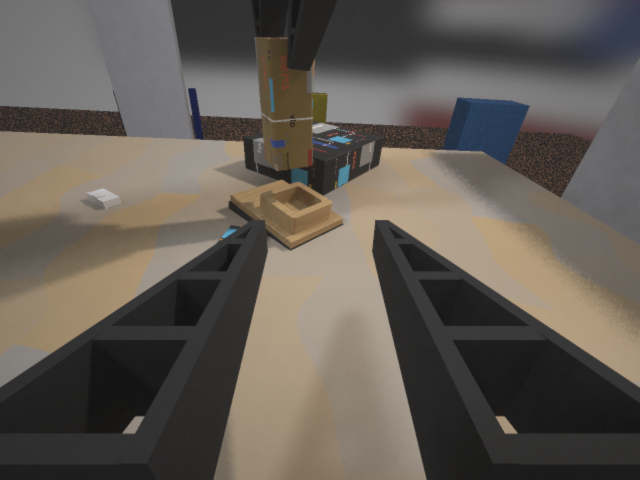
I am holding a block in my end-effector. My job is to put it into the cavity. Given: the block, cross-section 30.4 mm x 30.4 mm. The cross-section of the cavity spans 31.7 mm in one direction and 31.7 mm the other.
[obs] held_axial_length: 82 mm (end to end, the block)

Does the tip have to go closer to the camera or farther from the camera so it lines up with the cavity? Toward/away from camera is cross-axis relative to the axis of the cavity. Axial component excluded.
Closer
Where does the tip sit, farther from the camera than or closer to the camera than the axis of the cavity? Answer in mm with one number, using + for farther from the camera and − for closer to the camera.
9.4
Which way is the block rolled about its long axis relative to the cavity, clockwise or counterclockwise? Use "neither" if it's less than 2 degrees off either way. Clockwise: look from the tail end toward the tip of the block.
Clockwise
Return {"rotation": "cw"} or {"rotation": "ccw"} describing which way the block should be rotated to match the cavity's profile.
{"rotation": "ccw"}
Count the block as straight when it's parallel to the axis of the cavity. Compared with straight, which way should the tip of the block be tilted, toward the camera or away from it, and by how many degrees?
Away from the camera, 3°
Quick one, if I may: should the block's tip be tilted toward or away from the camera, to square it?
Away
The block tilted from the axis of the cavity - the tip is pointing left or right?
Right
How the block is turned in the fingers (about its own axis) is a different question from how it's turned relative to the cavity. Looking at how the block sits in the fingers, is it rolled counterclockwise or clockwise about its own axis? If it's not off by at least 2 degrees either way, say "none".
Clockwise
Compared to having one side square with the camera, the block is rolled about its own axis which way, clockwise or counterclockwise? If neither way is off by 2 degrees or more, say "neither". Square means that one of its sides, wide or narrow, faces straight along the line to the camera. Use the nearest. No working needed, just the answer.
Counterclockwise
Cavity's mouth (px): (296, 198)
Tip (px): (288, 162)
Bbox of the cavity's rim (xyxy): [269, 185, 323, 212]
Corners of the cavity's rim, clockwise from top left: (269, 195), (298, 185), (323, 201), (294, 212)
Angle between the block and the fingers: 9 degrees
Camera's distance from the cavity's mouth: 24.9 cm
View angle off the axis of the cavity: 60 degrees
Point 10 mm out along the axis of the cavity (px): (297, 187)
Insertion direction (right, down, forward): [-0.12, 0.79, 0.60]
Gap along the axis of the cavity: 27.0 mm
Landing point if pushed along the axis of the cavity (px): (286, 191)
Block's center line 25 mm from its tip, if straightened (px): (290, 130)
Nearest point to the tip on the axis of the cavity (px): (299, 168)
